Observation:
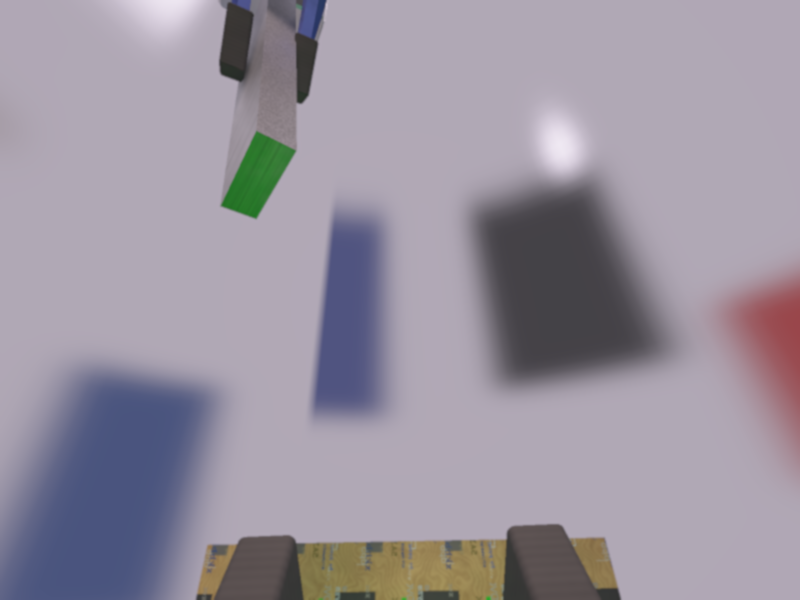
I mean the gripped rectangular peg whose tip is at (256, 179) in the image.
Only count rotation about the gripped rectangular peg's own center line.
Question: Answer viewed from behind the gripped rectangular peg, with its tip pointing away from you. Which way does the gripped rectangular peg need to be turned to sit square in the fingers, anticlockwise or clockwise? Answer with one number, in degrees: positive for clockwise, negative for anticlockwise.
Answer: +11.5
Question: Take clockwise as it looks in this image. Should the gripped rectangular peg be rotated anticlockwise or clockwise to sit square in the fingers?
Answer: anticlockwise
